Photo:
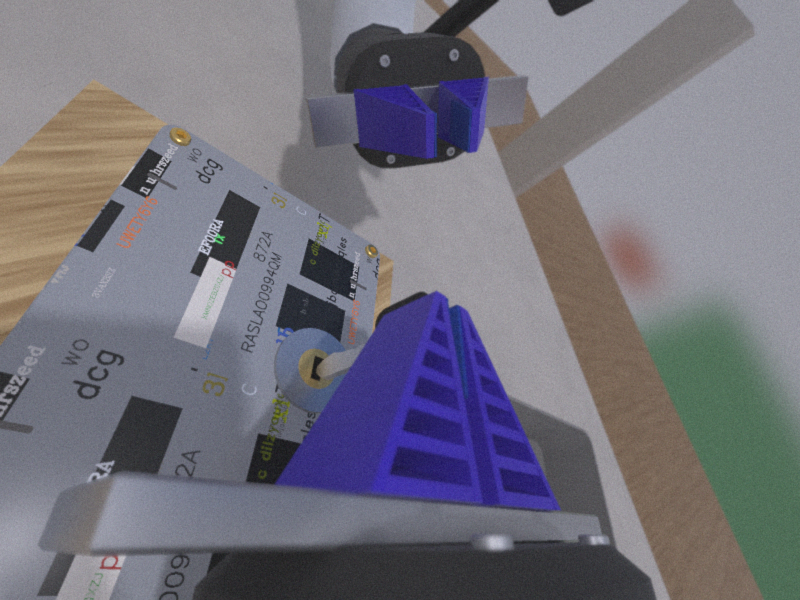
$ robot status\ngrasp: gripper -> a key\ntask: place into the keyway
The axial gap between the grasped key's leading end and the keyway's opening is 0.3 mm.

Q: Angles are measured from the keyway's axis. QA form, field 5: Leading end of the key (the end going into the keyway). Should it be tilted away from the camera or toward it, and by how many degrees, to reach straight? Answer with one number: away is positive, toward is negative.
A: 4°
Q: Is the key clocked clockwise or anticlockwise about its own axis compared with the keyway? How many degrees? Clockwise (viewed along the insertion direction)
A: anticlockwise, 4 degrees
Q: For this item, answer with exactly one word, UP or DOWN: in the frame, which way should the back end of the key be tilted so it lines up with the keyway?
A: UP
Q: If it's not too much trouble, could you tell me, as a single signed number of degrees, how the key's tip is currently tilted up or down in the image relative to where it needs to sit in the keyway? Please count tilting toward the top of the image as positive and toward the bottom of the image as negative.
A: +4°
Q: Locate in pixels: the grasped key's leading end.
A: [319, 370]
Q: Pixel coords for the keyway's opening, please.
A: [317, 368]
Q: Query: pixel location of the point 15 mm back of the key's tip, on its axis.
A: [351, 357]
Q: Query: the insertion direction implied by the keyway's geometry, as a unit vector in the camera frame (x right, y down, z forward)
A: [-0.66, 0.41, 0.64]
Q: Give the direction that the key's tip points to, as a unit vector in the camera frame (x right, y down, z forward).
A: [-0.73, 0.36, 0.58]
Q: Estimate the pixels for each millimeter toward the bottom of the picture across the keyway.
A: 3.2
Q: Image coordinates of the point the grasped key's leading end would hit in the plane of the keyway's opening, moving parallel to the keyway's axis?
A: [319, 371]
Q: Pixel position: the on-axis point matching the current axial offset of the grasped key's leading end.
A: [317, 368]
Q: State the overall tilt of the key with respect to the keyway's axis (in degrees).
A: 6 degrees
